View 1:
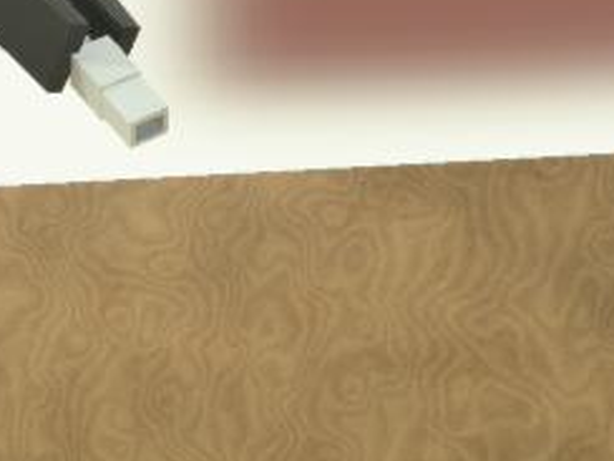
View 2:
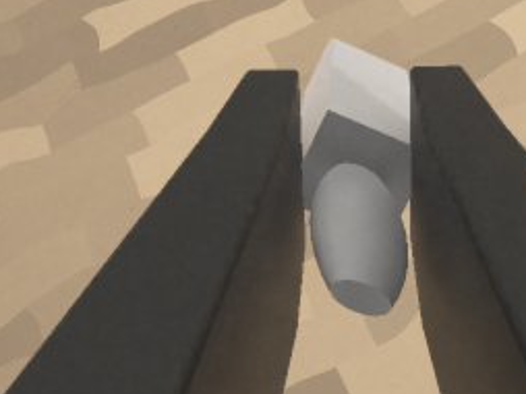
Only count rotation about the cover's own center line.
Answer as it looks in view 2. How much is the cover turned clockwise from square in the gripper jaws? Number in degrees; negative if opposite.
26.1
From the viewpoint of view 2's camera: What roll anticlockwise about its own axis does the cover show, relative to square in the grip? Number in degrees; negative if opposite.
-26.1
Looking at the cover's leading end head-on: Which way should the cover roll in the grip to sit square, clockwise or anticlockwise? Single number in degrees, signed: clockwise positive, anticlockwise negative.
26.1
